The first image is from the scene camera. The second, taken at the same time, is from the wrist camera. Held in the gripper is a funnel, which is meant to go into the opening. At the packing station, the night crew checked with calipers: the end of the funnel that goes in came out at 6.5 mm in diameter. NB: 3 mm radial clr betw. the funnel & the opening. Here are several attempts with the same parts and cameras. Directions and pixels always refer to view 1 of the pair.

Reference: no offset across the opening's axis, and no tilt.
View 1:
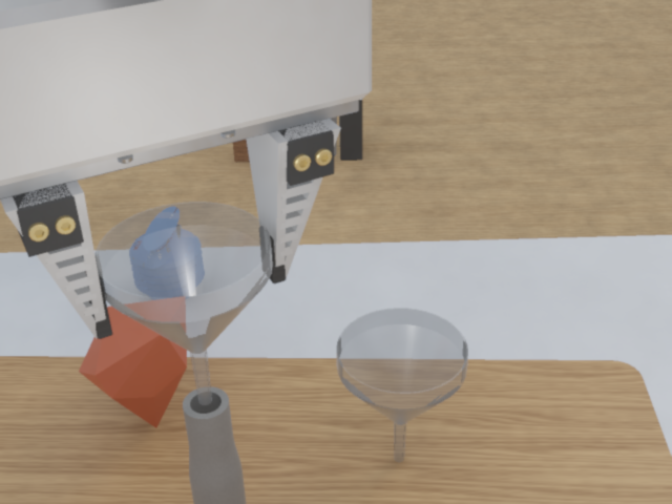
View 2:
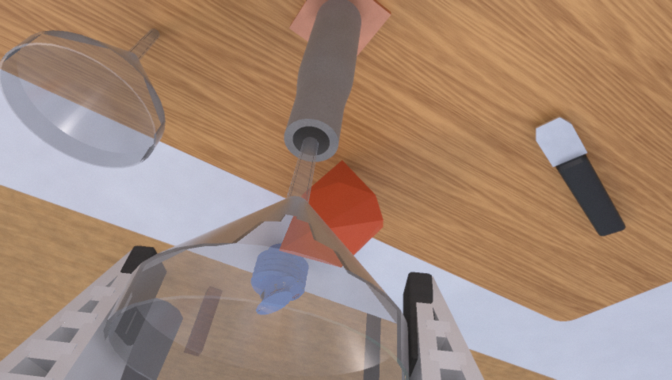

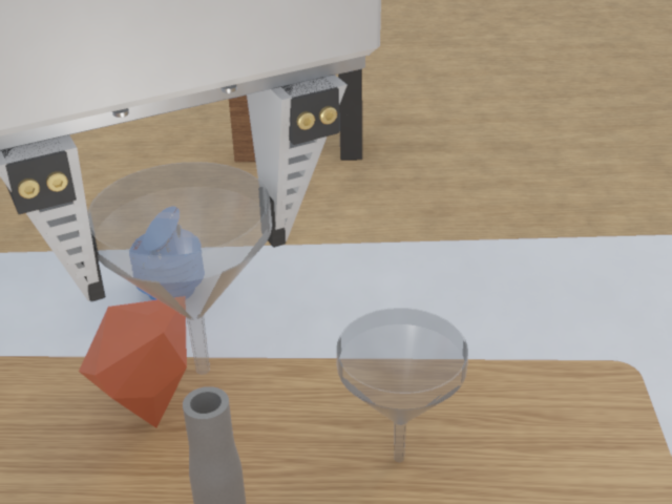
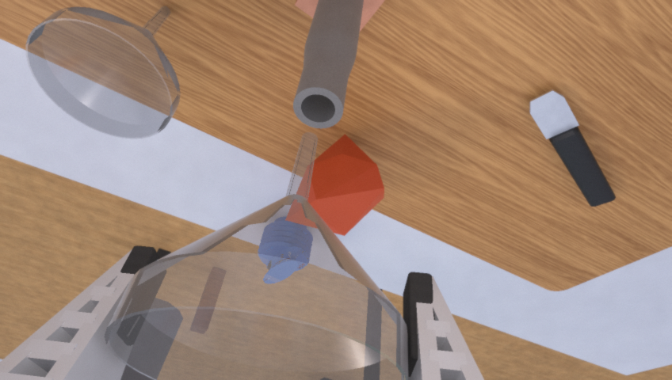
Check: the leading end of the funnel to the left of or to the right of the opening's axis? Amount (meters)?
Right, 0.001 m

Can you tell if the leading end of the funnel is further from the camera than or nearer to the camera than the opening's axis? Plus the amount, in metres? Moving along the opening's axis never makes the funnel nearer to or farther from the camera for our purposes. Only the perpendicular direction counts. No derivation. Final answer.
Nearer, 0.002 m

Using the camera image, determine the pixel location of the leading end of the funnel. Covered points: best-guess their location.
[203, 370]

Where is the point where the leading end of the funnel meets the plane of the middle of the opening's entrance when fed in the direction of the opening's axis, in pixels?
[208, 406]

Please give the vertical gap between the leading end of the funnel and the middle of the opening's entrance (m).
0.019 m

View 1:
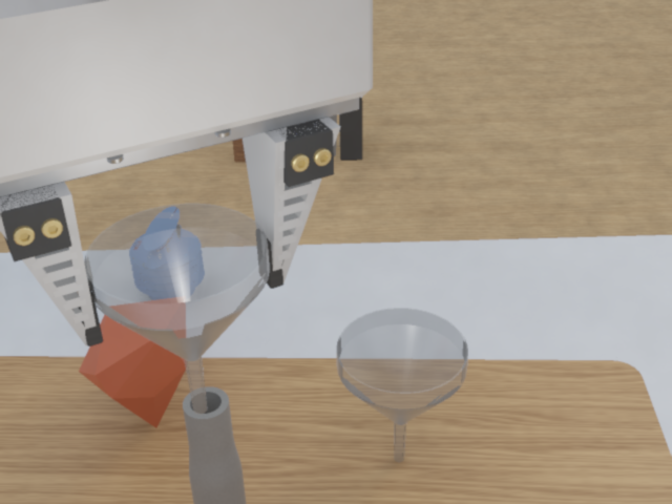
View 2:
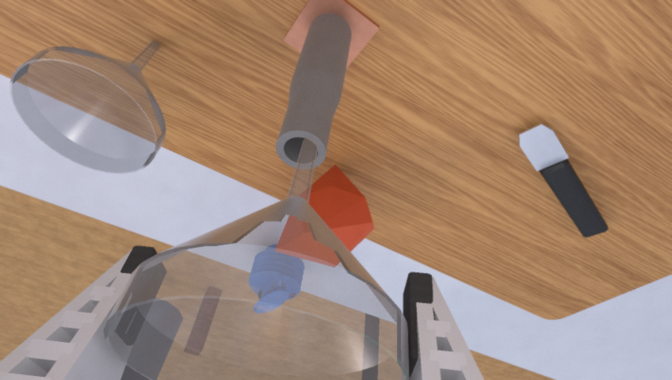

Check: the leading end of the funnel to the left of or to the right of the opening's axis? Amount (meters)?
Left, 0.002 m

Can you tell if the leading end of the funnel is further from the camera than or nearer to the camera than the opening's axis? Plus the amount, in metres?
Nearer, 0.010 m

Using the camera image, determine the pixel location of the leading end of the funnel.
[200, 409]

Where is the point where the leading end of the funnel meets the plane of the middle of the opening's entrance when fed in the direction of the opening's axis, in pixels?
[202, 421]

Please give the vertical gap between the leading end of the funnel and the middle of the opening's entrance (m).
0.007 m

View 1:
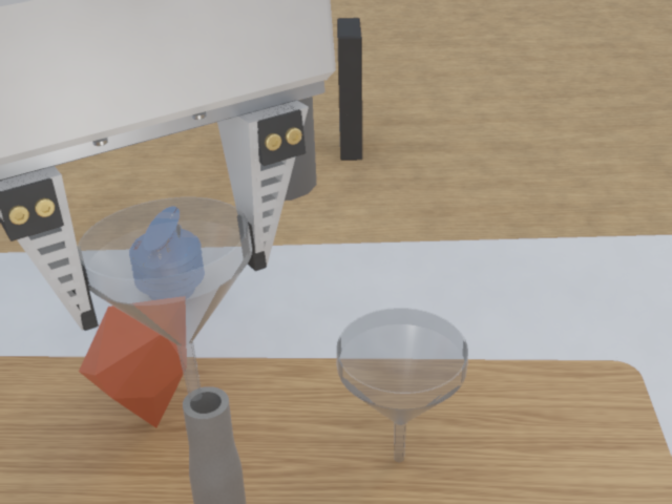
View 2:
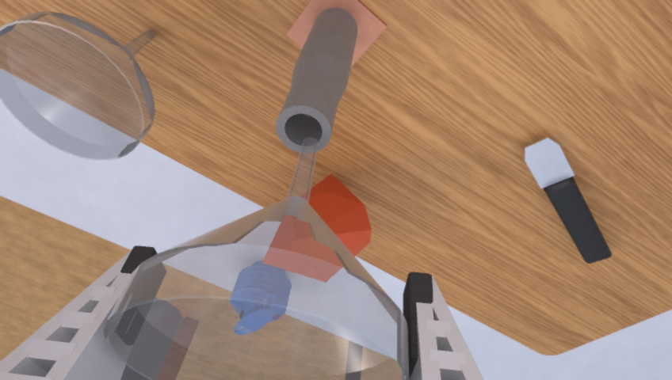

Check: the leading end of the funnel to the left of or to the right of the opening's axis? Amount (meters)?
Left, 0.004 m

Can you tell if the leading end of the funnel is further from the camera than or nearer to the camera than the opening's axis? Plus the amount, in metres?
Further, 0.003 m

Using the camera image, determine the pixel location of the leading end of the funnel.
[195, 396]

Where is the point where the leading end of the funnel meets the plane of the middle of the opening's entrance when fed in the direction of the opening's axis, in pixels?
[195, 398]

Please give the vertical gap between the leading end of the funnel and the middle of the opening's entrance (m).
0.001 m

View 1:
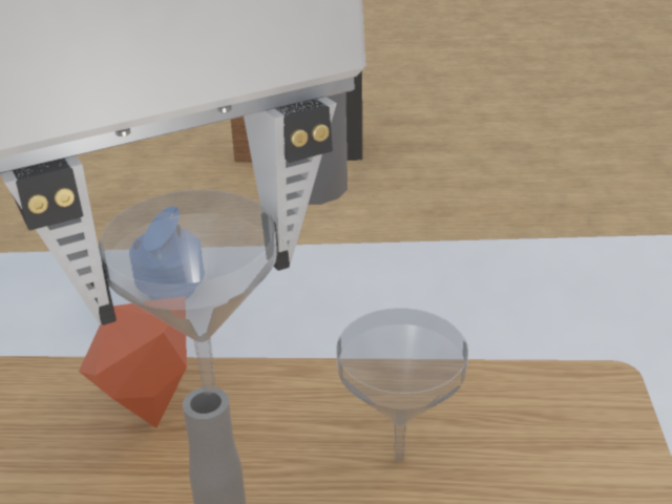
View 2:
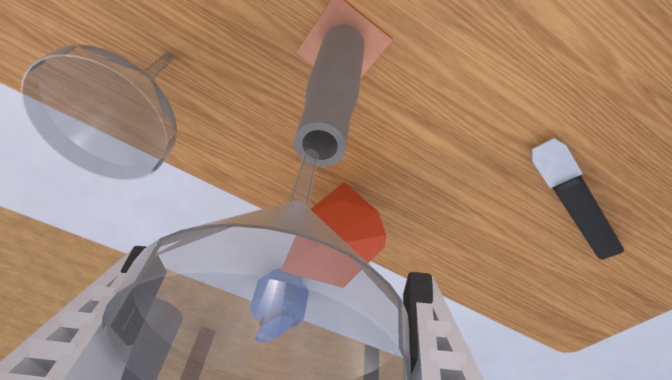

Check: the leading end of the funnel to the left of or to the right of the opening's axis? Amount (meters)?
Right, 0.002 m

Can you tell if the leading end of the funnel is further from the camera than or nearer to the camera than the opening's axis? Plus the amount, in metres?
Further, 0.001 m

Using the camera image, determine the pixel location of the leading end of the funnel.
[209, 389]

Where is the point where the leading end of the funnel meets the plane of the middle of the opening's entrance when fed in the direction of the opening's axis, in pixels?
[210, 399]

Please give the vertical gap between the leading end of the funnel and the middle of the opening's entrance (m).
0.005 m
